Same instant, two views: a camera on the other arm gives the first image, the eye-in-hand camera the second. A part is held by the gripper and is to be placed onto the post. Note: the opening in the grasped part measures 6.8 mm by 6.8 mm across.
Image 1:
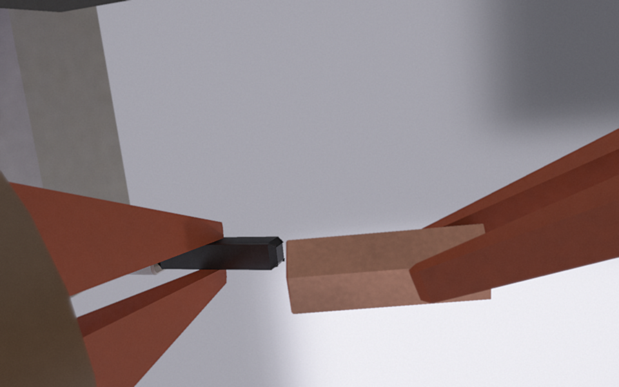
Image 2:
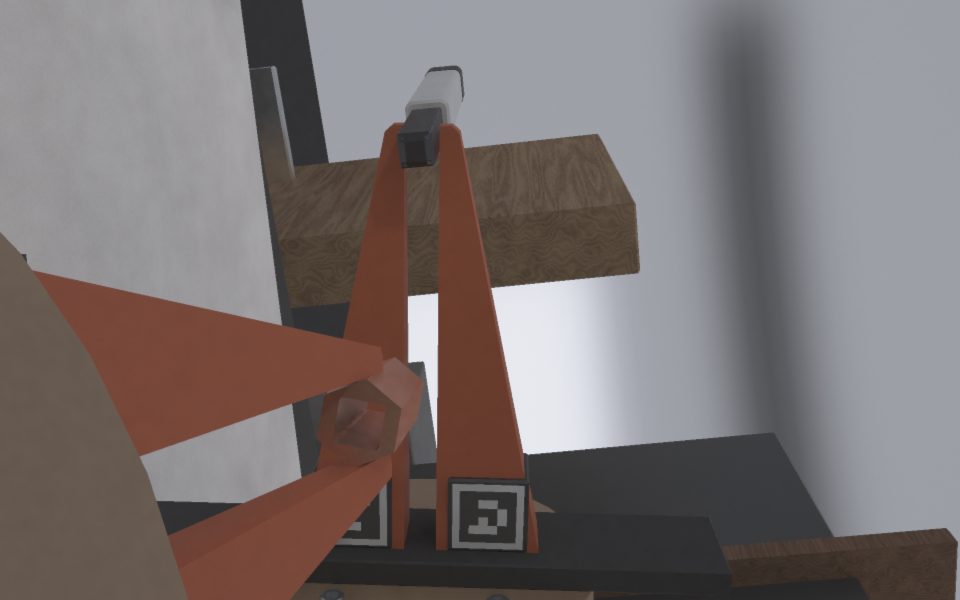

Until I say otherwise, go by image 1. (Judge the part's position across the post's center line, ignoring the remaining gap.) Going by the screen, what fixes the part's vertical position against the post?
Bring it higher

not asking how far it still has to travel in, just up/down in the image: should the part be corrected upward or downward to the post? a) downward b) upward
b

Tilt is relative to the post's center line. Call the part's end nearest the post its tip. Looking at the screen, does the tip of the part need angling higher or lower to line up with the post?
Higher

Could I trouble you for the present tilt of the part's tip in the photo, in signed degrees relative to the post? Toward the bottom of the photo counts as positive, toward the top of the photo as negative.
+5°

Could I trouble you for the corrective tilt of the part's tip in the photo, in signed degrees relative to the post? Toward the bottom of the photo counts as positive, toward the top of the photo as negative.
-5°

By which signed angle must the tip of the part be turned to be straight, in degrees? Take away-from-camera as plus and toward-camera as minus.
+16°

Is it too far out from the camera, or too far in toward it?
Too far in toward the camera, 38.7 mm.

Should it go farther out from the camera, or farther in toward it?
Farther out from the camera, 38.7 mm.
